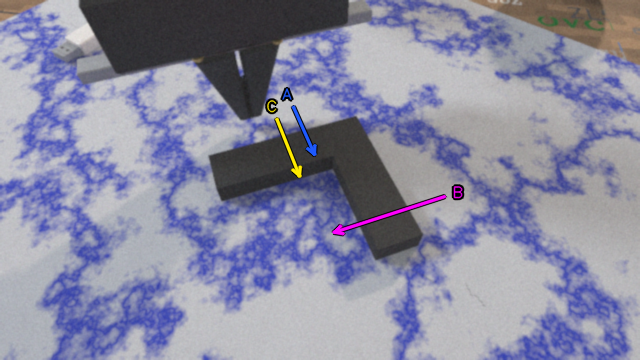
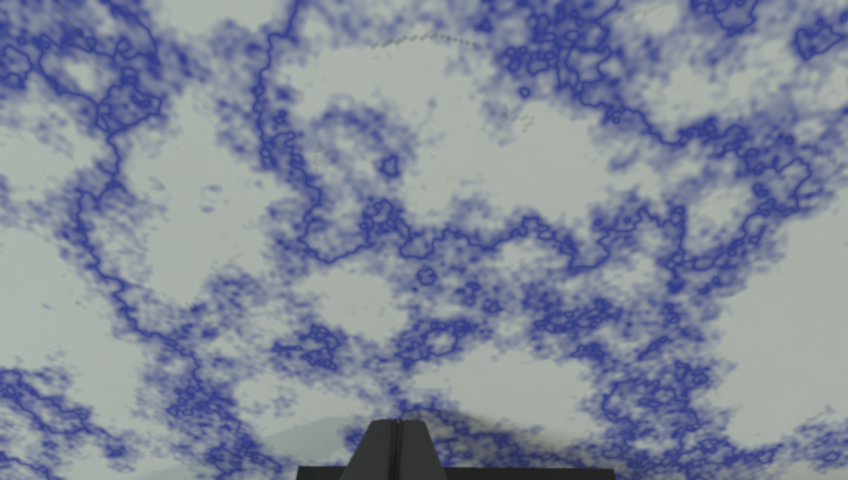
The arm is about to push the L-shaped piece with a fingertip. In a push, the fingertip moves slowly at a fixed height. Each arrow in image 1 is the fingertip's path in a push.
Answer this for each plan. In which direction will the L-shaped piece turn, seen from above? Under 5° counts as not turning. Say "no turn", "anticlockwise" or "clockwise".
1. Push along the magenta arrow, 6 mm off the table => clockwise
